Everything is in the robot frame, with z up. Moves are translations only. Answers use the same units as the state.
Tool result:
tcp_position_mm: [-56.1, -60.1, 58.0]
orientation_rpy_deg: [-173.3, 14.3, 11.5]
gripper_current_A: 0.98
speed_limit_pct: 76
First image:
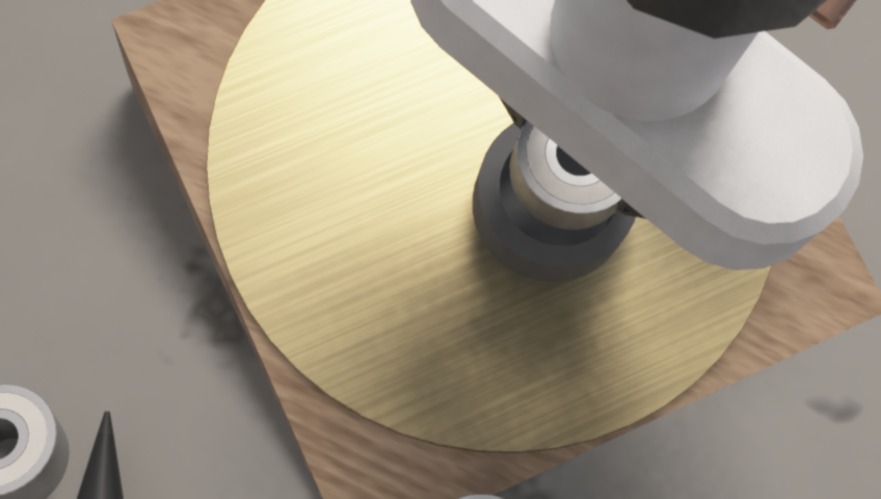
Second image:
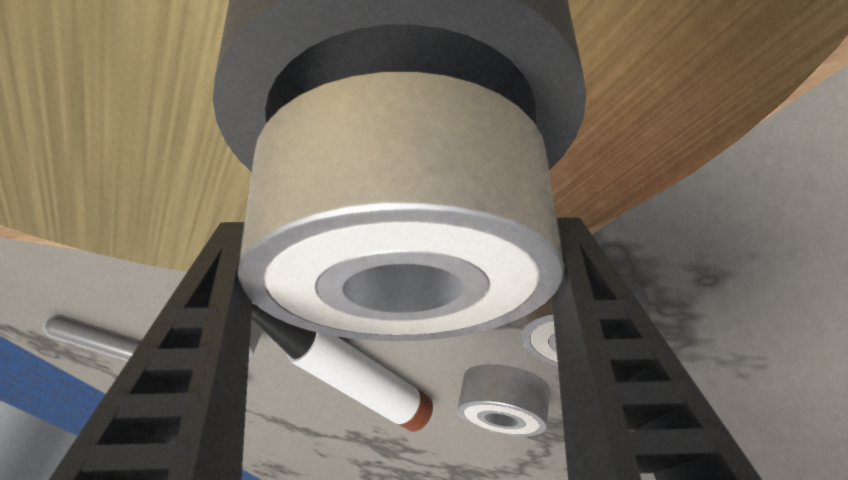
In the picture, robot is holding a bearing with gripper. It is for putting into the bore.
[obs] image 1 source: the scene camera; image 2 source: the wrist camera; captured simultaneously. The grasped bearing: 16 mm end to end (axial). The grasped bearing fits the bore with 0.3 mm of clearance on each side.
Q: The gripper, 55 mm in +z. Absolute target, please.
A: [-56.1, -60.1, 113.0]
